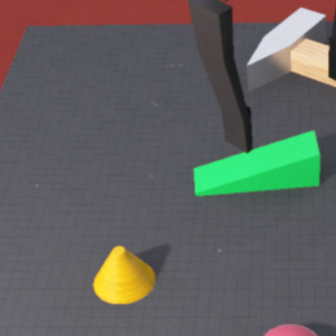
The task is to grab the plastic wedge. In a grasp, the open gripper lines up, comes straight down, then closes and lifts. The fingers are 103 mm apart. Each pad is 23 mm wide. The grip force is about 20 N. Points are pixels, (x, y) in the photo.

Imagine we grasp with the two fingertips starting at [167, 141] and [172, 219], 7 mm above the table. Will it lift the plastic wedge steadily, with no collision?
No
